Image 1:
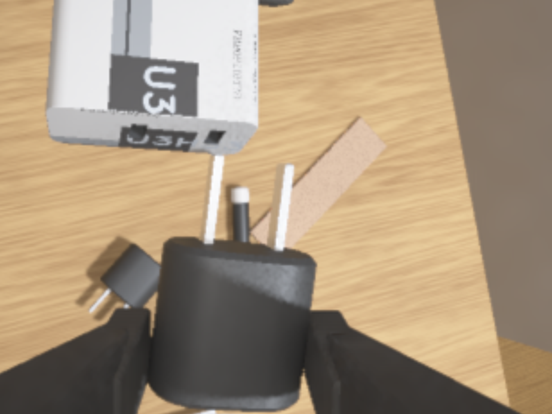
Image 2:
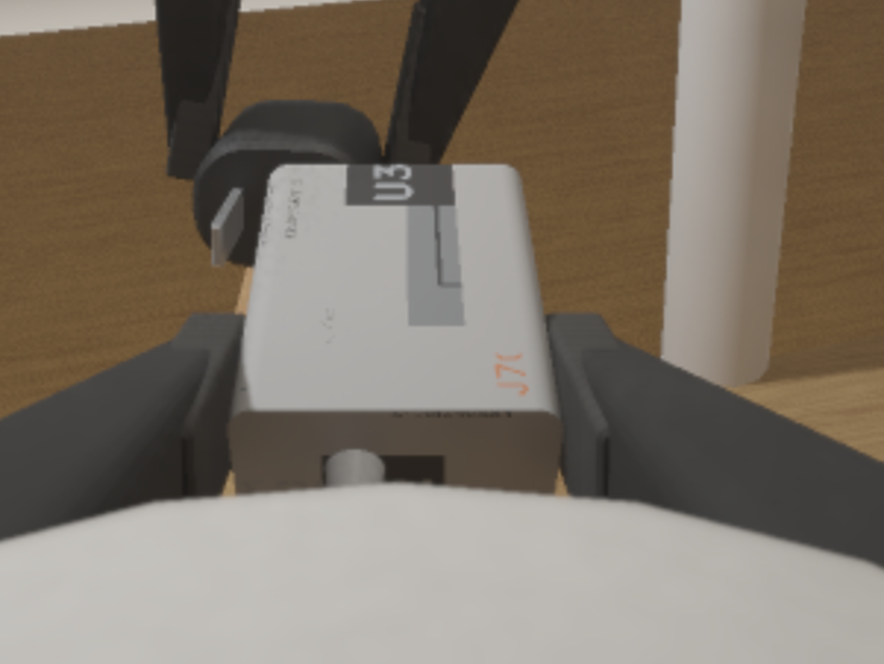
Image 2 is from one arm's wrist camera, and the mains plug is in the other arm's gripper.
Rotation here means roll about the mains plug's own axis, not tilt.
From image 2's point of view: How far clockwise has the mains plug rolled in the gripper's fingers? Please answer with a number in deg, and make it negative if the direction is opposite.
-11
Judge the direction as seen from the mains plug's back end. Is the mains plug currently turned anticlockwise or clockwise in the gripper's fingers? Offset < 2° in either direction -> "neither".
Clockwise
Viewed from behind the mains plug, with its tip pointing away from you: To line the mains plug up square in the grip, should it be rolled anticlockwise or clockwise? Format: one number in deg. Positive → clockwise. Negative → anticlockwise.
-11
